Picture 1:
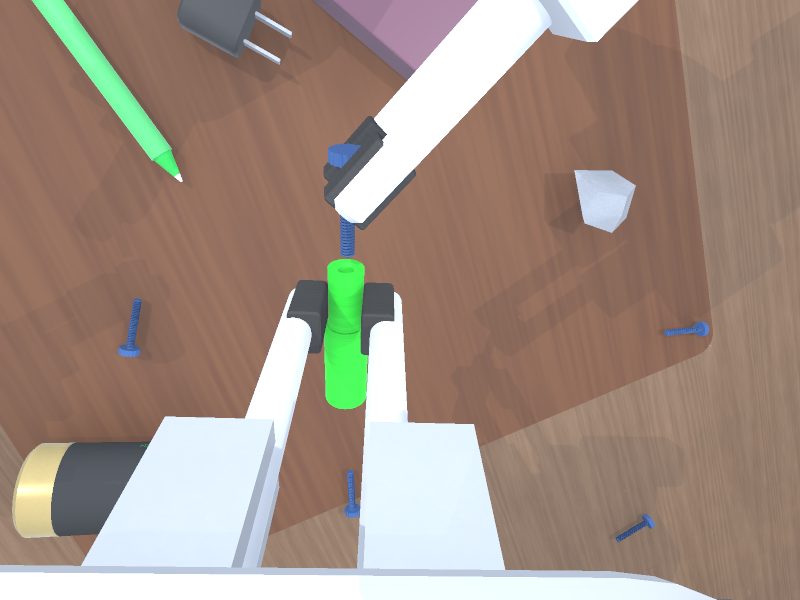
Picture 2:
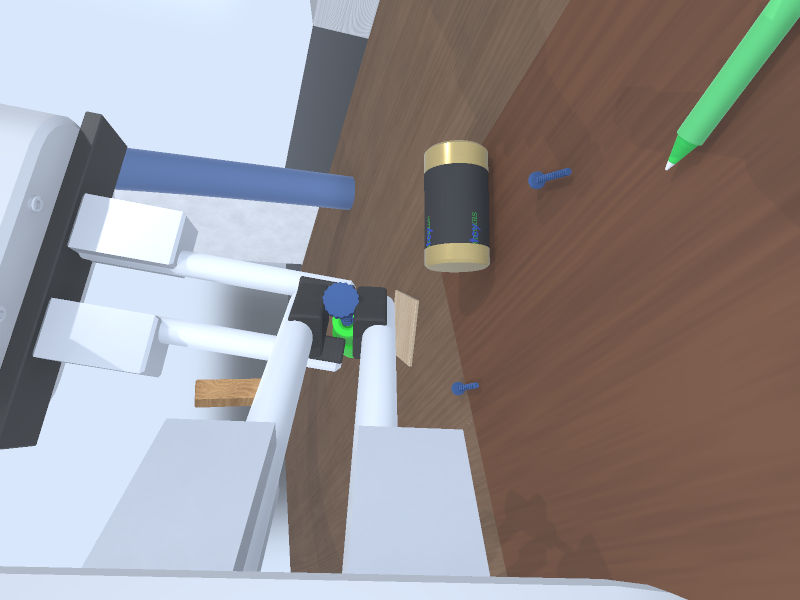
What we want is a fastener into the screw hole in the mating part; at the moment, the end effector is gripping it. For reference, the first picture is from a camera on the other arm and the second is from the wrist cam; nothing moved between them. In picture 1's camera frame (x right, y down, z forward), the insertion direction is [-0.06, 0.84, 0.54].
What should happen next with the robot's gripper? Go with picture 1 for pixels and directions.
It's lined up and straight, so slide it straight in.
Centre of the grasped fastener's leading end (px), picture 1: (347, 254)
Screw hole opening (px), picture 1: (345, 267)
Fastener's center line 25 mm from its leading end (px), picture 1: (347, 163)
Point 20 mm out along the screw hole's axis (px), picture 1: (345, 198)
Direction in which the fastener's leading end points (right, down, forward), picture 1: [-0.06, 0.83, 0.55]
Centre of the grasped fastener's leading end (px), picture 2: (347, 320)
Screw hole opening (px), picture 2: (348, 321)
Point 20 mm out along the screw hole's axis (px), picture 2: (344, 307)
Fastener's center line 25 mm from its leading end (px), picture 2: (341, 302)
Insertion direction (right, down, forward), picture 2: [-0.06, 0.22, 0.97]
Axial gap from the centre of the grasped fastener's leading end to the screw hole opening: 0.40 cm
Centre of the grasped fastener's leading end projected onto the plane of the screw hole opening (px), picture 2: (348, 322)
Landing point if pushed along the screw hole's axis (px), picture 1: (347, 267)
